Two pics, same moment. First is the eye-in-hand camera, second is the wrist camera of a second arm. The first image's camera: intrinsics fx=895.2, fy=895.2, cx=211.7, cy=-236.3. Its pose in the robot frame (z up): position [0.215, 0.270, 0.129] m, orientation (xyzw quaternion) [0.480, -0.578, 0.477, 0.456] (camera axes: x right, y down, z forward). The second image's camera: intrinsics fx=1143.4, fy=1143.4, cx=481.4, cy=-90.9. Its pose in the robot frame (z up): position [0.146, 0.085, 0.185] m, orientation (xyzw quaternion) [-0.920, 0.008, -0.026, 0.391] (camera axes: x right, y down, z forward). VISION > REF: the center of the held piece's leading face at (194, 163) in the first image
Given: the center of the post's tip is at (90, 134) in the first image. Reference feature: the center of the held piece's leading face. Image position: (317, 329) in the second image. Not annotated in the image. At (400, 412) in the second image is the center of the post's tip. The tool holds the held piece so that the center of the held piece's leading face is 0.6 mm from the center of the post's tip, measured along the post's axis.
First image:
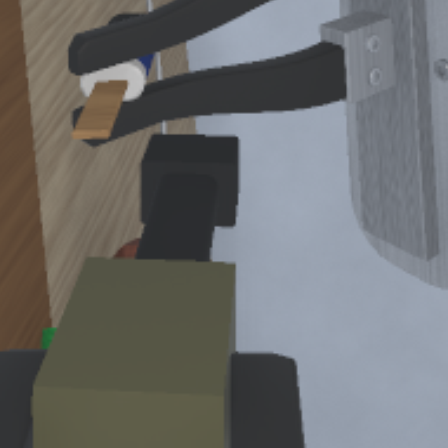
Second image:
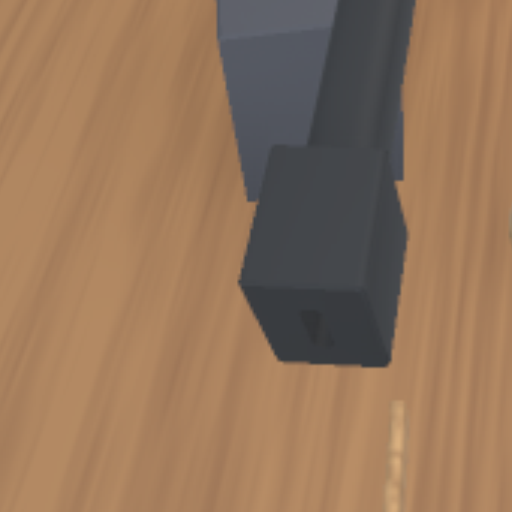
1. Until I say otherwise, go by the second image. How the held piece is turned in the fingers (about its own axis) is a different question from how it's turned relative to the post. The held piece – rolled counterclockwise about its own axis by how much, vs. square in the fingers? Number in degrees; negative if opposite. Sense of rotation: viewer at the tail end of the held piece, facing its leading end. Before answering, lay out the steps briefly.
Across its leading end, its midline runs from (257, 325) to (378, 332)
Square in the fingers, that would run from (257, 325) to (378, 332)
So it's rolled about 0°
=> 0
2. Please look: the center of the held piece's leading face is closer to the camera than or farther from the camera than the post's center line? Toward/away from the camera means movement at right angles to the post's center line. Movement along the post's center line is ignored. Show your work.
The second image: leading end at (317, 329), post at (400, 412)
The first image: leading end at (194, 163), post at (90, 134)
Let g be the gap along the axis, d the offset away from the second image's camera, and s the offset to the right in the second image
s ≈ -7.5 mm
In the second image it looks 5.7 mm out along the axis: 0.95 g - 0.3 d - 0.01 s = 5.7
In the first image it looks 18.0 mm across the axis (right is positive): -0.83 d - 0.55 s = 18.0
Solving: g = 0.6 mm, d = -16.7 mm
=> closer
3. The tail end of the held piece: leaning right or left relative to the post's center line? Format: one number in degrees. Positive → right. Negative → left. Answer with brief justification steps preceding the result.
Leading end at (317, 329)
30 mm back along its center line: (374, 22)
If it were straight, that would be at (354, 17)
The difference has a component of 19.8 px right
At about 10.5 px/mm, that's 19.8 / 10.5 = 1.9 mm
Its tail end leans asin(1.9 / 30) = 4° that way, so its leading end points left
=> 4
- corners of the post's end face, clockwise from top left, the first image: (71, 131), (109, 129), (109, 137), (72, 139)
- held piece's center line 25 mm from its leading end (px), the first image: (178, 235)
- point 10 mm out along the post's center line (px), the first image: (79, 161)
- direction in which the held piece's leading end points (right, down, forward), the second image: [-0.08, 0.73, -0.68]
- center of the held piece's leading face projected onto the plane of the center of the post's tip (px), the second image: (316, 336)
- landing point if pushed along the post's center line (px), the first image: (194, 161)
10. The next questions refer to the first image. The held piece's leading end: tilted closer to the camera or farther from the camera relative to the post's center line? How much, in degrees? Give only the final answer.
3° farther
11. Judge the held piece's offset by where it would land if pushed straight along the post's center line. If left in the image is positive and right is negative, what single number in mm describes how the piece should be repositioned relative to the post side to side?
+18.2 mm
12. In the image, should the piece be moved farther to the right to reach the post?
No
